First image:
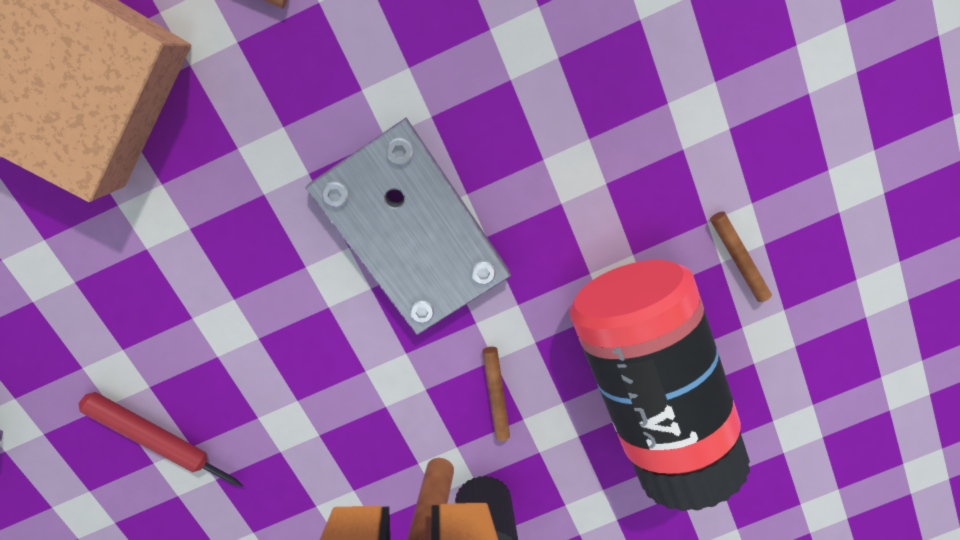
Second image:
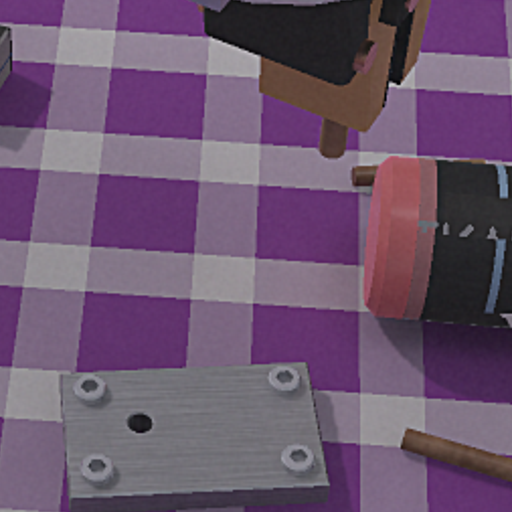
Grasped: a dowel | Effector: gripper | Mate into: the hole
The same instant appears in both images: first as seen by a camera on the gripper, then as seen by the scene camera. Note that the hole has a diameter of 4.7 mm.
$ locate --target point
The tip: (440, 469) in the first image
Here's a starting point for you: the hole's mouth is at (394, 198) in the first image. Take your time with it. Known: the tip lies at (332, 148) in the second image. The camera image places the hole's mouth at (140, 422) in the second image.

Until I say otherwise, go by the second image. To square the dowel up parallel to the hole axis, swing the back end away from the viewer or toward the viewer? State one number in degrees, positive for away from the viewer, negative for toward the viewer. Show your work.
Tip at (332, 148)
10 mm back along its center line: (337, 109)
If it were straight, that would be at (339, 101)
The difference has a component of 7.4 px toward the viewer
At about 4.28 px/mm, that's 7.4 / 4.28 = 1.7 mm
Its back end leans asin(1.7 / 10) = 10° that way, so its tip points away from the viewer
Final answer: 10
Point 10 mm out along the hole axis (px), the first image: (392, 207)
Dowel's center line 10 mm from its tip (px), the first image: (429, 515)
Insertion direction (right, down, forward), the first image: [-0.06, -0.32, 0.94]
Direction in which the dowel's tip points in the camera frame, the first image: [0.10, -0.37, 0.92]
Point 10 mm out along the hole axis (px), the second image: (142, 389)
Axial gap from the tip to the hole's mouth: 75.9 mm
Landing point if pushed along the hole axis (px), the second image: (288, 437)
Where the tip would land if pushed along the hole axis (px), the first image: (439, 295)
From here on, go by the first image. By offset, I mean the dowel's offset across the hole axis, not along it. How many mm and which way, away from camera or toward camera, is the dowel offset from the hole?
25.0 mm away from the camera.
